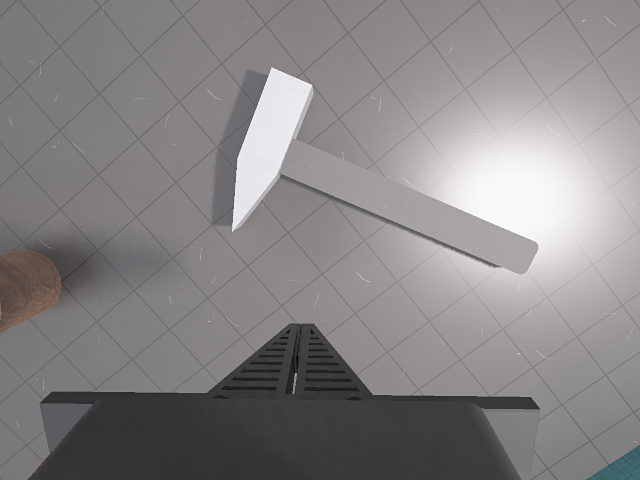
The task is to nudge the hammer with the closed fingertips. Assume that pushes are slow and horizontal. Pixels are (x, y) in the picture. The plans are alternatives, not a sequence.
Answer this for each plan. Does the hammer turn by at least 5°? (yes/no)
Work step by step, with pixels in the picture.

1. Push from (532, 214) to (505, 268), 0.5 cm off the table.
Center of mass: (284, 149)
Looking along the push, its line passes 18.9 cm left of the center of mass.
Pushing on the left turns it clockwise.
Answer: yes

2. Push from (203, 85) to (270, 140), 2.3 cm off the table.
Center of mass: (284, 149)
Looking along the push, its line passes 0.1 cm right of the center of mass.
That leaves almost no lever to turn it.
Answer: no
